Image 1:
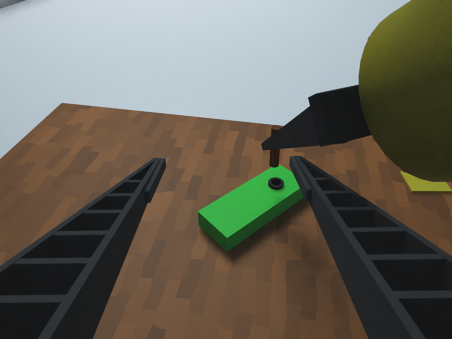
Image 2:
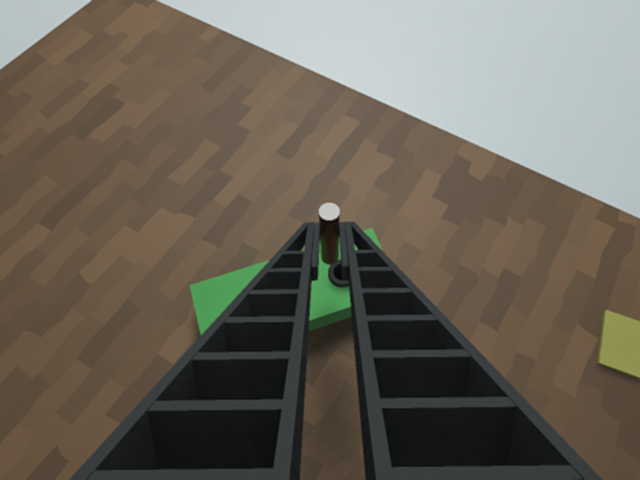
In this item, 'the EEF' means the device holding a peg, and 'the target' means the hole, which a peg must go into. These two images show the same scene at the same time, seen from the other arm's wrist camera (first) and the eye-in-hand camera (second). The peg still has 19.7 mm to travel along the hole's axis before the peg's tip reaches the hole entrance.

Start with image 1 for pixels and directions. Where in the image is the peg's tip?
[274, 164]

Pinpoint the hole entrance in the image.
[276, 182]

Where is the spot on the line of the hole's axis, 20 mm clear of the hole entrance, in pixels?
[278, 160]

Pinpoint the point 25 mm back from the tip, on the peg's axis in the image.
[276, 133]

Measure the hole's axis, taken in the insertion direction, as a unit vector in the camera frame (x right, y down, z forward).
[-0.01, 0.78, 0.63]

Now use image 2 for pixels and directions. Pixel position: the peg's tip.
[329, 256]

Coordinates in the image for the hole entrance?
[342, 271]

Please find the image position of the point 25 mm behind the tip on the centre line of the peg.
[329, 219]

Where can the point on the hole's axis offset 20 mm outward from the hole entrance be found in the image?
[343, 250]

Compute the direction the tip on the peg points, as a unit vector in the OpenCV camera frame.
[0.01, 0.53, 0.85]

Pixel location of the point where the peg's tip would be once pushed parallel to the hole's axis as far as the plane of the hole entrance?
[329, 277]

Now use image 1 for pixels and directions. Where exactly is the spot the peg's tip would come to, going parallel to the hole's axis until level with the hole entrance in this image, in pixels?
[271, 185]

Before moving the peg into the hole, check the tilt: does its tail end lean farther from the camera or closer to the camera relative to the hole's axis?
Farther

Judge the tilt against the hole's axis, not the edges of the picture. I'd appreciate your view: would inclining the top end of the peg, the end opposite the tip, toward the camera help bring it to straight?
Yes

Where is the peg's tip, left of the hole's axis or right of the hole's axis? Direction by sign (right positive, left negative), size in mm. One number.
-3

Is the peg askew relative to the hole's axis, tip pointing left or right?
Right

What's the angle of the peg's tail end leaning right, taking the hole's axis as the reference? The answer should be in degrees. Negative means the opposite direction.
-3

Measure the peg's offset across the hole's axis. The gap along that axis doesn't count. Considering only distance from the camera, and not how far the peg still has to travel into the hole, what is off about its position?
It is too close to the camera

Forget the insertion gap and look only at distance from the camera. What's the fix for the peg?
Move it away from the camera.

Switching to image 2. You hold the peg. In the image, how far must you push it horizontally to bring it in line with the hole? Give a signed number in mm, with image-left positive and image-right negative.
-5 mm

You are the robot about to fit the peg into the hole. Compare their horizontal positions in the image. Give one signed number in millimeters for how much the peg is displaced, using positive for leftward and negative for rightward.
+5 mm
